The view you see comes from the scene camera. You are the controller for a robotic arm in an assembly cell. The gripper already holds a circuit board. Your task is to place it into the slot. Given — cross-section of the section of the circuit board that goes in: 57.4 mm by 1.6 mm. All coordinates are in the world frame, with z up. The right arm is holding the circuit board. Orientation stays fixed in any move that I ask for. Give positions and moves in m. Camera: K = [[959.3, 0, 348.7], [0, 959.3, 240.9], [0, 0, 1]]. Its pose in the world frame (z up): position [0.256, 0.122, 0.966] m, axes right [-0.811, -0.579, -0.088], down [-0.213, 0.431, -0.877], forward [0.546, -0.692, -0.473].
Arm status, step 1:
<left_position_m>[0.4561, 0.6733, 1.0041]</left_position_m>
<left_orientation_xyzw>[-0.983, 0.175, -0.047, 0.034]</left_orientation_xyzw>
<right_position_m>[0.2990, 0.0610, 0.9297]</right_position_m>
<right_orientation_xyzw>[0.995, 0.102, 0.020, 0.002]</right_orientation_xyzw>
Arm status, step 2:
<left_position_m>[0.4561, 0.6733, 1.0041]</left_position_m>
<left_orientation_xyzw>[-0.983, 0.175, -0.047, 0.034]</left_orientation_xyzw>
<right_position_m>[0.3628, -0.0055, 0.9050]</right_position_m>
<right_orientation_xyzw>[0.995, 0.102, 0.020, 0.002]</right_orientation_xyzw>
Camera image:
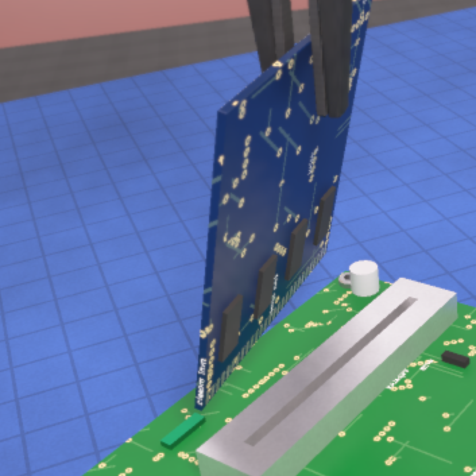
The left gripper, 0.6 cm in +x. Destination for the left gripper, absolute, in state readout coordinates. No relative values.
[0.4621, 0.6733, 1.0041]
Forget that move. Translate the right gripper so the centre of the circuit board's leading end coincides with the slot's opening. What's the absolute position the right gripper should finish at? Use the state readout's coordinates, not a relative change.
[0.3440, -0.0057, 0.9006]
